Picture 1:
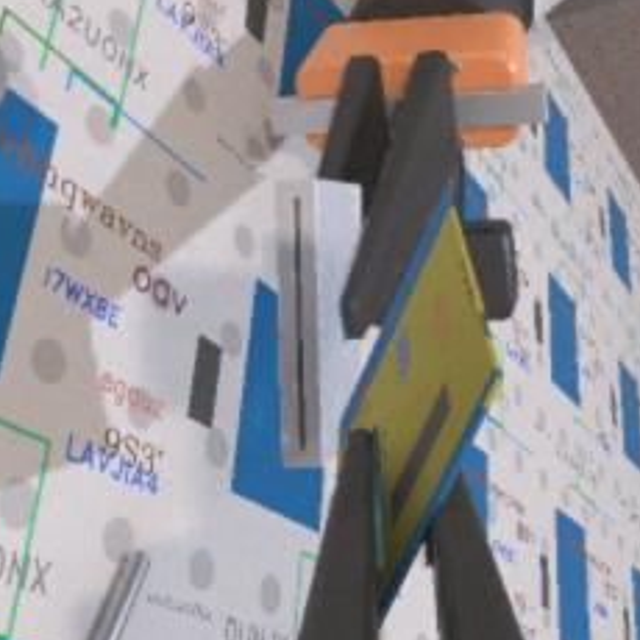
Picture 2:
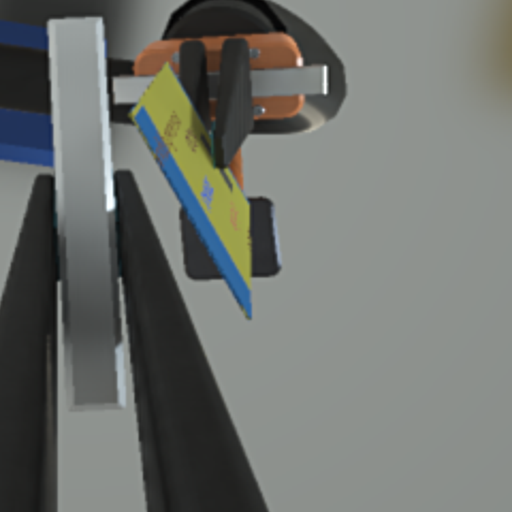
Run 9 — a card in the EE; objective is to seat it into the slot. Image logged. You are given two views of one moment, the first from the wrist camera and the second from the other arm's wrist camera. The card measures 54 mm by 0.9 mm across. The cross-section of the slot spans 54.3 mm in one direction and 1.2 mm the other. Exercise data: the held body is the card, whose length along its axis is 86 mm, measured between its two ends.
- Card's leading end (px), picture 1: [392, 309]
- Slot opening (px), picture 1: [298, 323]
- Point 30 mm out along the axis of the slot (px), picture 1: [251, 339]
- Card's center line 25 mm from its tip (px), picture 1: [394, 360]
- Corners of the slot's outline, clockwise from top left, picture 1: [293, 202], [298, 202], [304, 444], [298, 444]
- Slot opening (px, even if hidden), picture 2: [85, 204]
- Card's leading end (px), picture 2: [189, 216]
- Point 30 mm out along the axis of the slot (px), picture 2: [85, 203]
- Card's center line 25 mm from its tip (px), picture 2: [196, 185]
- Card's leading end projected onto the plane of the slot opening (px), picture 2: [197, 217]
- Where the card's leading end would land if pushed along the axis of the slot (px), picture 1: [404, 304]
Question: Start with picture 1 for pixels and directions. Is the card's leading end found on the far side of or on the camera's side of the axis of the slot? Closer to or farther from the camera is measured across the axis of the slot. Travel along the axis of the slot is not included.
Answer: Camera's side
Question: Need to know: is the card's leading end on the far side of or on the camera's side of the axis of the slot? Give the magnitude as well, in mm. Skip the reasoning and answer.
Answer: 23.5 mm to the camera's side
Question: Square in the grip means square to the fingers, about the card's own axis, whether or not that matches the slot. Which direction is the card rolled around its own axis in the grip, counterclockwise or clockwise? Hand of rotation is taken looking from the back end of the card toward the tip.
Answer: Clockwise
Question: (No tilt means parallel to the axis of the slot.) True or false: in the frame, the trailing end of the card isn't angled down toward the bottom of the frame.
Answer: False
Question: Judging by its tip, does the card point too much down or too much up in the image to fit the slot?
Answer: up
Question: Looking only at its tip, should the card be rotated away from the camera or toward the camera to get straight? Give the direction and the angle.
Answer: Toward the camera, 7°
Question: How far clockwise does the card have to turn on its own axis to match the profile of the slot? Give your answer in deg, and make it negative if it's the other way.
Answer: -26
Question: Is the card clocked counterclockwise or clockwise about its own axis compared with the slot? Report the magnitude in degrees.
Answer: 26 deg clockwise
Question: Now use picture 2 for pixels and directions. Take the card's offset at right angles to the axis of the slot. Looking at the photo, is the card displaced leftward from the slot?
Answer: No
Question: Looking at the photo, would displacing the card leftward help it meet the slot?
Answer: Yes
